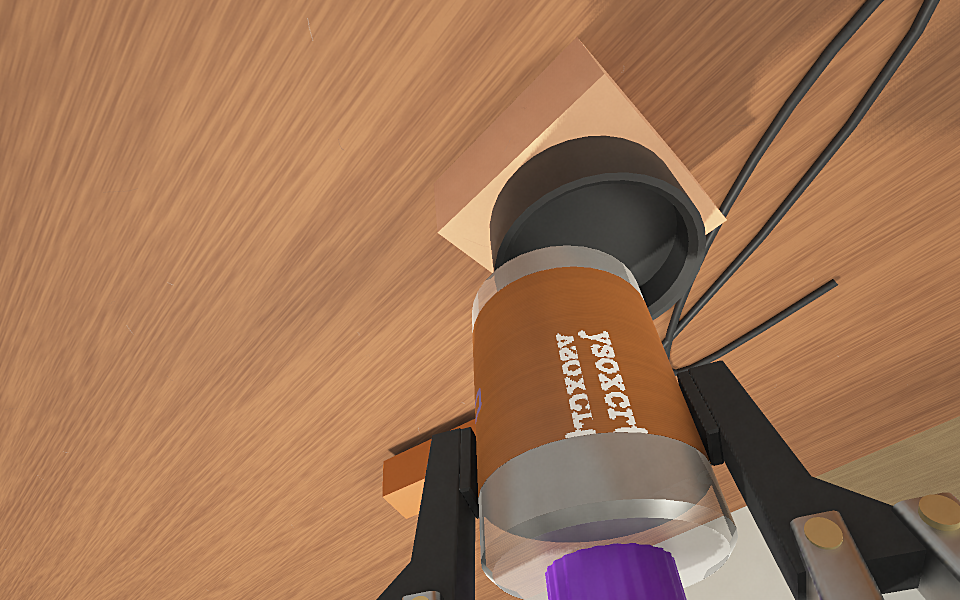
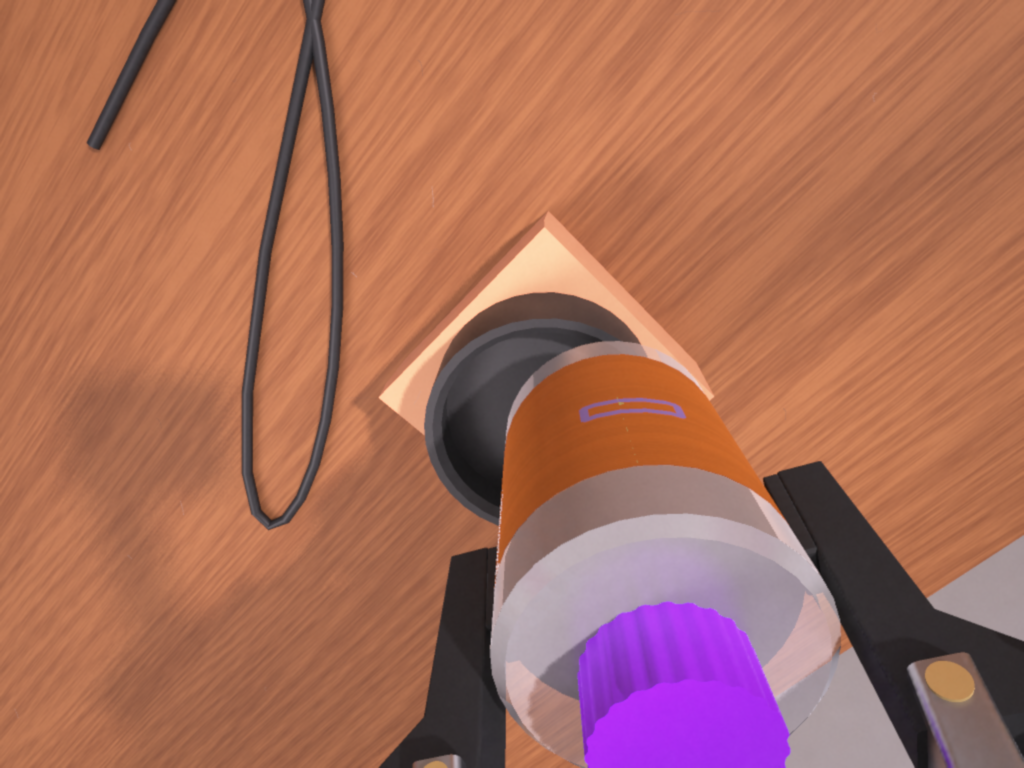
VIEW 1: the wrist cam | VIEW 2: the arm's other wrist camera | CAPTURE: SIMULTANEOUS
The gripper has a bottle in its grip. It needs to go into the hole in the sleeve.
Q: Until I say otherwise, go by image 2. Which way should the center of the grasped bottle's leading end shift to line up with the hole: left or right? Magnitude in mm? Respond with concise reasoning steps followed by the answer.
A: Leading end at (607, 434), hole at (545, 434)
Gap along the axis ≈ 9.9 mm
Pushed straight in, it lands at (603, 414)
Its miss has a component of 59.8 px right
Scale that way ≈ 4.05 px/mm
Offset = 59.8 / 4.05 = 14.8 mm
Answer: Left, 14.8 mm
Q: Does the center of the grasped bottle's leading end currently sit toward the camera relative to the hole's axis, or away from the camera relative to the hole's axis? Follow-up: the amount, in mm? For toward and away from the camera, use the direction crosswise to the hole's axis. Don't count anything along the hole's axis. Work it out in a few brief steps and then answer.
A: Image 2: leading end at (607, 434), hole at (545, 434)
Image 1: leading end at (554, 307), hole at (598, 268)
Let g be the gap along the axis, d the offset away from image 2's camera, and s the offset to the right in image 2
s ≈ 14.8 mm
In image 2 it looks 0.1 mm out along the axis: 0.48 g + 0.87 d - 0.08 s = 0.1
In image 1 it looks 6.1 mm out along the axis: 0.65 g - 0.72 d - 0.21 s = 6.1
Solving: g = 9.8 mm, d = -3.9 mm
Answer: Toward, 3.9 mm
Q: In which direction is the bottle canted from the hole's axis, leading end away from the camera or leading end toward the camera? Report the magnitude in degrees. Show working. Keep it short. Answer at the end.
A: If it were straight, the bottle would be seen about 29° from end-on
It's seen about 28° from end-on
Its rear end leans 29 - 28 = 1° toward the camera, so its leading end points away from the camera
Answer: Away, 1°
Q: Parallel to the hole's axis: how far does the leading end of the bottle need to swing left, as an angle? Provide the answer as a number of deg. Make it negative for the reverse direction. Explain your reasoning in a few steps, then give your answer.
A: Leading end at (607, 434)
50 mm back along its center line: (642, 577)
If it were straight, that would be at (638, 583)
The difference has a component of 4.9 px right
At about 6.34 px/mm, that's 4.9 / 6.34 = 0.8 mm
Its rear end leans asin(0.8 / 50) = 1° that way, so its leading end points left
Answer: -1
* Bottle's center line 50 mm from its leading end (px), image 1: (588, 472)
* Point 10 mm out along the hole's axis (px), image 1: (607, 290)
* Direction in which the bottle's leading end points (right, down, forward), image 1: [-0.04, -0.68, 0.73]
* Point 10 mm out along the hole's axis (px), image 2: (545, 455)
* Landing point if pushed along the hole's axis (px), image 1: (548, 285)
